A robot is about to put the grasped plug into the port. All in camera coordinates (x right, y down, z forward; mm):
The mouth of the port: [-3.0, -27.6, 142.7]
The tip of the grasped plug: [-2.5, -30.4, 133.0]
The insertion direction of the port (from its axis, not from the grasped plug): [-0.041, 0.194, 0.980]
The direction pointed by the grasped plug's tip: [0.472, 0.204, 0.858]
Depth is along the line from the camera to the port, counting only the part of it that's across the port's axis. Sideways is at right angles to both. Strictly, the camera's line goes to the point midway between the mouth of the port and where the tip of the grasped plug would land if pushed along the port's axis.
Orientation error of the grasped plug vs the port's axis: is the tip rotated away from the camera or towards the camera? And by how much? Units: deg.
towards, 0.7°
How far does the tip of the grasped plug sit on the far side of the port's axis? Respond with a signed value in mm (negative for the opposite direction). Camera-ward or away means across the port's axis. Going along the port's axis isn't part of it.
0.8
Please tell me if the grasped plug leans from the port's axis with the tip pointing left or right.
right
